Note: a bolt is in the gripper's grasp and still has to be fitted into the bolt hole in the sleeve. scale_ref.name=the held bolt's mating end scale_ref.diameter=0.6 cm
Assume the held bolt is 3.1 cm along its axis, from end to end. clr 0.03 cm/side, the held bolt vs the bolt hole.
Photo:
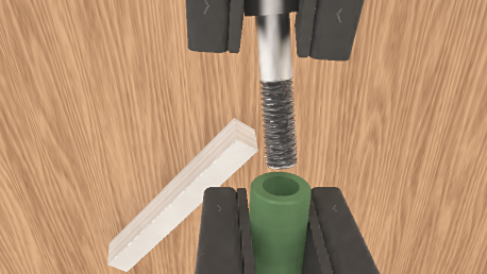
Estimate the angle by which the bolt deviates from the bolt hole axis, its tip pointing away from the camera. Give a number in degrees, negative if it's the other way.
-14
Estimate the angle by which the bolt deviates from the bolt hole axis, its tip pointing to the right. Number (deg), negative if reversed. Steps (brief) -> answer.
Tip at (281, 164)
20 mm back along its center line: (274, 52)
If it were straight, that would be at (290, 58)
The difference has a component of 16.6 px to the left
At about 6.06 px/mm, that's 16.6 / 6.06 = 2.7 mm
Its tail end leans asin(2.7 / 20) = 8° that way, so its tip points to the right
=> 8
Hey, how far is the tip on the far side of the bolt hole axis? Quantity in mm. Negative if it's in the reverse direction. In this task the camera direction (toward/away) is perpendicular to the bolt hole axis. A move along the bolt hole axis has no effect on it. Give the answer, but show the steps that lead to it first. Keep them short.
Tip at (281, 164), bolt hole at (280, 186)
Gap along the axis ≈ 2.5 mm
Pushed straight in, it lands at (280, 176)
Its miss has a component of 9.5 px further from the camera
Scale that way ≈ 2.93 px/mm
Offset = 9.5 / 2.93 = 3.2 mm
=> 3.2
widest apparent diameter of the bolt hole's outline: 37 px
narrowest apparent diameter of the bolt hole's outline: 20 px
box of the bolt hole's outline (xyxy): [262, 176, 299, 196]
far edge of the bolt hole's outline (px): (281, 176)
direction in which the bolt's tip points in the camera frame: [0.10, 0.95, 0.28]
